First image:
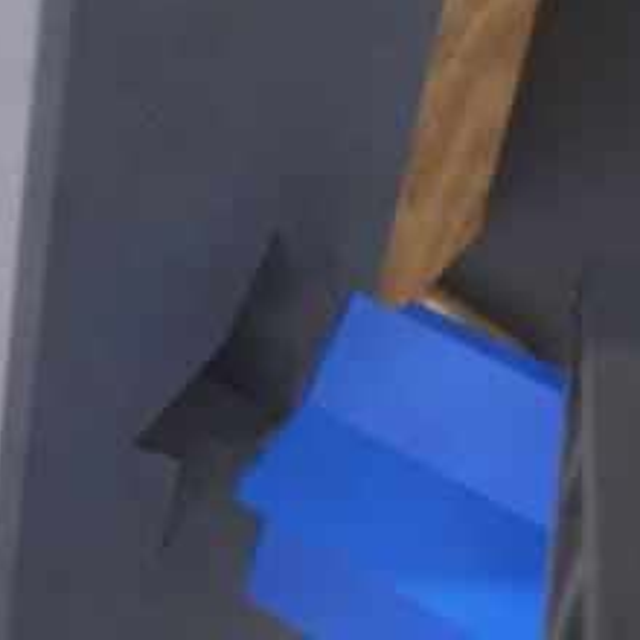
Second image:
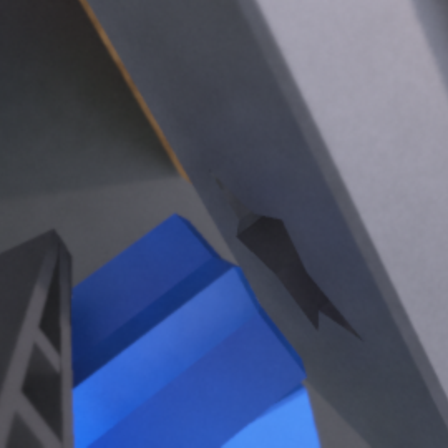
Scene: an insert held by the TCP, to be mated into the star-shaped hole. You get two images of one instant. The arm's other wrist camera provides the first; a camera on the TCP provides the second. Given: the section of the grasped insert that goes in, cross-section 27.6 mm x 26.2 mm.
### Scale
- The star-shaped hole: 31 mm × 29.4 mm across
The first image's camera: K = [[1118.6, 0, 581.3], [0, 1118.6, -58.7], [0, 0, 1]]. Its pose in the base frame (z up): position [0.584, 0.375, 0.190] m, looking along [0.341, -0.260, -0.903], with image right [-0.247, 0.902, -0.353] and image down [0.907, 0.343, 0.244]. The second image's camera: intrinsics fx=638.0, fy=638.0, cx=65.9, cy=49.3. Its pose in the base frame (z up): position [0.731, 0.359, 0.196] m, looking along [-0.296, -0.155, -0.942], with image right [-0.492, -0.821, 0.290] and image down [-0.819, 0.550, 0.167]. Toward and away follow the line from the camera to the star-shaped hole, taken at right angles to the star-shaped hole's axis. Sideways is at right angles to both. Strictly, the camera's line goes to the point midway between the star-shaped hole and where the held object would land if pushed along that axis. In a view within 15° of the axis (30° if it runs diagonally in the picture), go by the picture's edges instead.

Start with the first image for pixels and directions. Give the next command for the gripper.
It's lined up and straight, so push it straight in.
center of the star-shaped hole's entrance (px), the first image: [249, 375]
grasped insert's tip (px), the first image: [315, 419]
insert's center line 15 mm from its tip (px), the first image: [466, 500]
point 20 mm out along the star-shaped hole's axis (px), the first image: [443, 480]
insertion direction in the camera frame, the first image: [-0.90, -0.34, 0.26]
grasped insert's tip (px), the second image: [241, 291]
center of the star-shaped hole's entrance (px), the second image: [277, 257]
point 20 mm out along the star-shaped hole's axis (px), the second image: [172, 339]
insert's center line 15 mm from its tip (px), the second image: [160, 354]
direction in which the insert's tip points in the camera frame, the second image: [0.82, -0.55, 0.15]
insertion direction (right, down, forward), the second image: [0.82, -0.55, 0.15]
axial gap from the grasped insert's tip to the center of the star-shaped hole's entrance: 8 mm
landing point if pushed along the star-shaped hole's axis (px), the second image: [280, 260]
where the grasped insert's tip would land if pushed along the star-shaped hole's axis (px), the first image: [243, 380]
